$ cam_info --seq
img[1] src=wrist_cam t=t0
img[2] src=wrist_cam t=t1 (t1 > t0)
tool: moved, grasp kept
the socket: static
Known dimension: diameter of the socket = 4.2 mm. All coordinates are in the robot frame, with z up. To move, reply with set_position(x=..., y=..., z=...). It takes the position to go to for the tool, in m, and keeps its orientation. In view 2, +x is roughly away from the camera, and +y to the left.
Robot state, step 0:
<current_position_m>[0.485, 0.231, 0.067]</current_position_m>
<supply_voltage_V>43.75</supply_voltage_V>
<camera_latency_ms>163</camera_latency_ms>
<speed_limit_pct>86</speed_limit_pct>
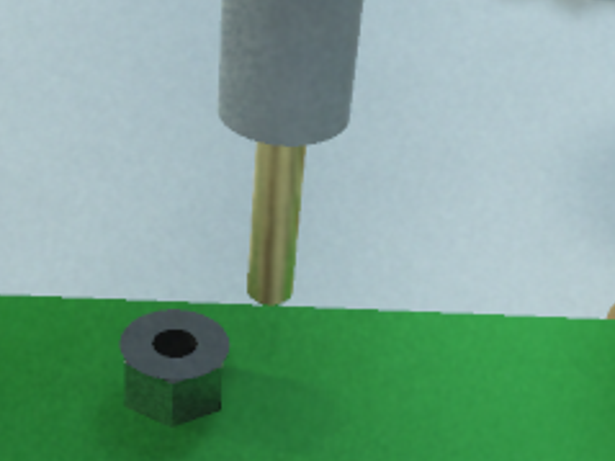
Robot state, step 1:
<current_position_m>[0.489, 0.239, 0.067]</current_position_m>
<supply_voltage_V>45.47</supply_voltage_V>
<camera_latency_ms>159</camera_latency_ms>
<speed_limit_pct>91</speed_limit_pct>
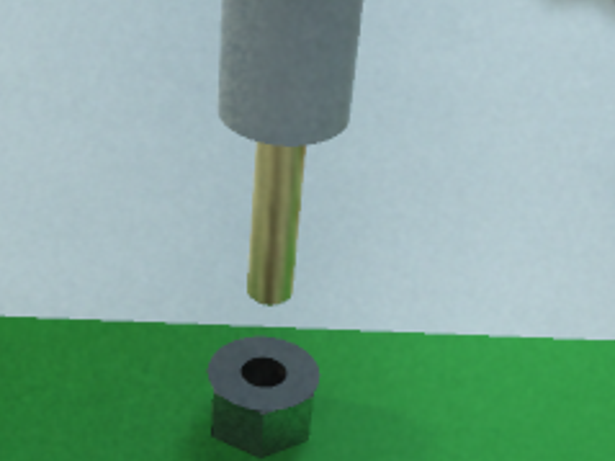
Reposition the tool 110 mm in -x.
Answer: set_position(x=0.379, y=0.239, z=0.067)
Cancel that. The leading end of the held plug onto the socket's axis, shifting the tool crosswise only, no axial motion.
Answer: set_position(x=0.489, y=0.239, z=0.067)
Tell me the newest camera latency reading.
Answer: 159 ms
